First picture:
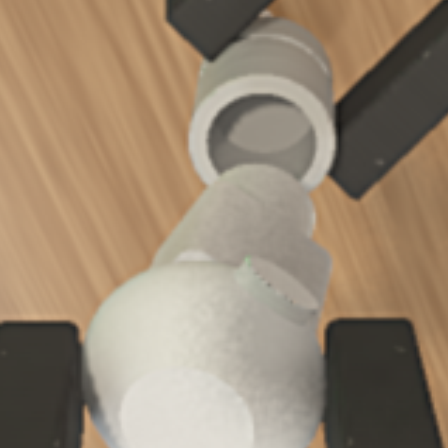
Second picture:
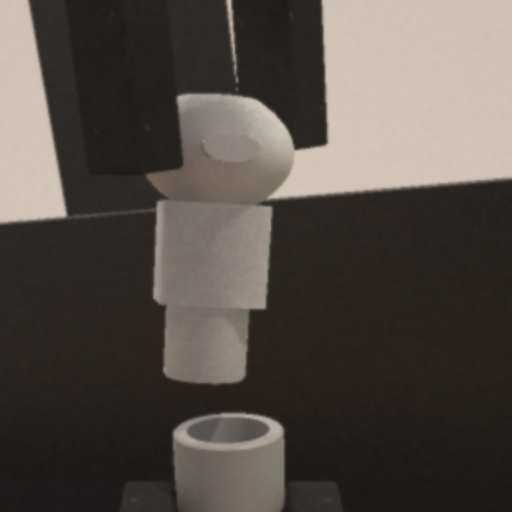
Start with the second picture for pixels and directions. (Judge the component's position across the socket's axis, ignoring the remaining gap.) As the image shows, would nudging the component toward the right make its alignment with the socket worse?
No
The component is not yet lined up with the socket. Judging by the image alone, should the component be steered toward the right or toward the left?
Toward the right
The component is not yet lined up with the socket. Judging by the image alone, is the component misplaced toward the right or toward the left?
Toward the left
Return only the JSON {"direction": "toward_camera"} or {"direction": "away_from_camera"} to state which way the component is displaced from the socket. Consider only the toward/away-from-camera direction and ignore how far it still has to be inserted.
{"direction": "away_from_camera"}
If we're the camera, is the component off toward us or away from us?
away from us
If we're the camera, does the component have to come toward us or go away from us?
toward us
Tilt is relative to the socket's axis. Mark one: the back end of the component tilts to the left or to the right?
right
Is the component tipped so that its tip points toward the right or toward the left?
Its tip points toward the left.
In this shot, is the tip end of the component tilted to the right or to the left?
It's tilted to the left.
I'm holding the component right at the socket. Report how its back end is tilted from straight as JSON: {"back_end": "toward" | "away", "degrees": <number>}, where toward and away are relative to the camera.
{"back_end": "away", "degrees": 5}
